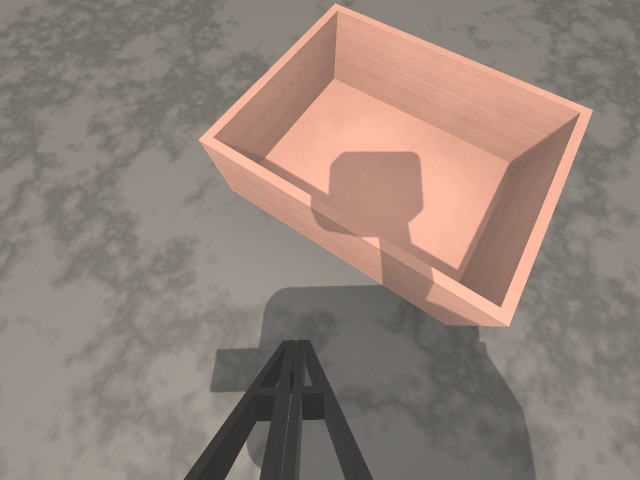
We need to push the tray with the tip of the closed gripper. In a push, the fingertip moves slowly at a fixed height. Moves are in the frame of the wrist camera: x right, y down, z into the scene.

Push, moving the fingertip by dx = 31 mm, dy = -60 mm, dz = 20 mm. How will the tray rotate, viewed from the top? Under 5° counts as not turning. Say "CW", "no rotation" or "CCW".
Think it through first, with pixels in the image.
The push goes from (296, 349) to (363, 209).
In the image, it goes mostly up.
The center of mass is at (384, 163). Projected to the push's height, it's at (381, 170).
The push's line passes through the center of mass.
Pushing up, through the center of mass, slides it with almost no turn.
Answer: no rotation

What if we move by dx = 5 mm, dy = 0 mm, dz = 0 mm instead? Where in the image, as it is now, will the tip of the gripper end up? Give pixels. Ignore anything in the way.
(308, 349)

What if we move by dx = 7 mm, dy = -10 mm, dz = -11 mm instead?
(313, 334)

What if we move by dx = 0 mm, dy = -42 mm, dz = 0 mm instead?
(296, 248)

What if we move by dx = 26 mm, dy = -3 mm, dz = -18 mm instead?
(367, 364)
